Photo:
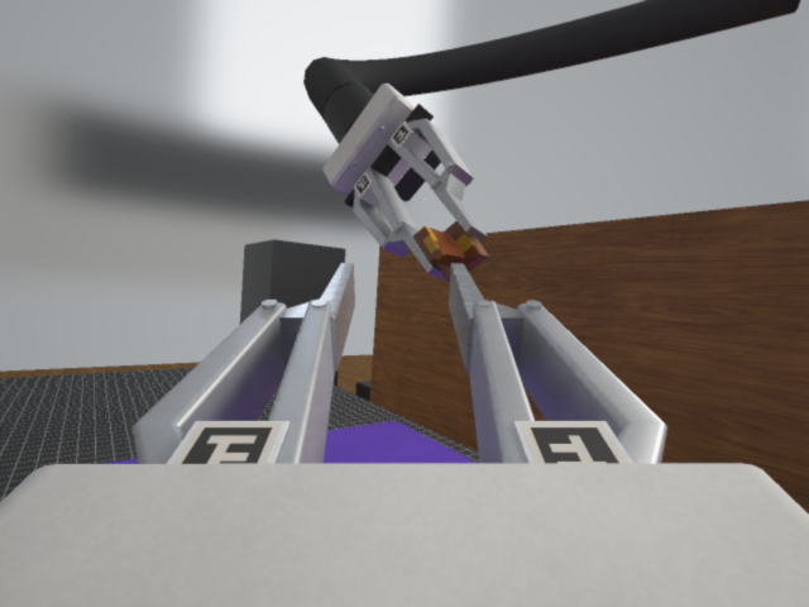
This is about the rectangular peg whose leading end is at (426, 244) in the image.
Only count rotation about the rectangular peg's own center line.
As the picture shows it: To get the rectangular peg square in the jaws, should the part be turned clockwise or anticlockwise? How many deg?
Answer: Anticlockwise, 8 deg

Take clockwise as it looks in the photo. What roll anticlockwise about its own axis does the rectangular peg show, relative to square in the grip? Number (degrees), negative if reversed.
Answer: -8

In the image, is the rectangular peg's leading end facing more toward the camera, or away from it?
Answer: Toward
